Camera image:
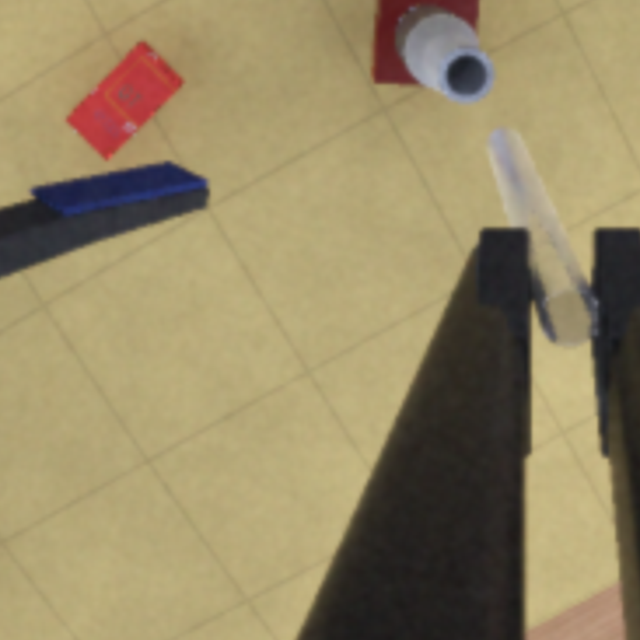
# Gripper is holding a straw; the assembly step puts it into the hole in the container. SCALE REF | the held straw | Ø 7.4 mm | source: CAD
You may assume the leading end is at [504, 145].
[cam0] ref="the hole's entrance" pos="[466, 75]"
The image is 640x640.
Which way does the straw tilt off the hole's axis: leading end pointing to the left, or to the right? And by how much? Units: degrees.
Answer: right, 5 degrees
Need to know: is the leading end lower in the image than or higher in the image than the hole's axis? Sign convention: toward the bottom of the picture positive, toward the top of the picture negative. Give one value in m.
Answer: 0.0138
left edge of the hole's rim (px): [445, 76]
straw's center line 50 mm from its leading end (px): [525, 200]
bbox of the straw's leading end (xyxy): [486, 127, 522, 162]
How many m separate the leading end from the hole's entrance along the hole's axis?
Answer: Can't tell exactly when looking along the axis: about 0.0010 to 0.0270 m. A look from the side would settle it.
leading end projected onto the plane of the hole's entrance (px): [500, 140]
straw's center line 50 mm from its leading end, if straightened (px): [551, 199]
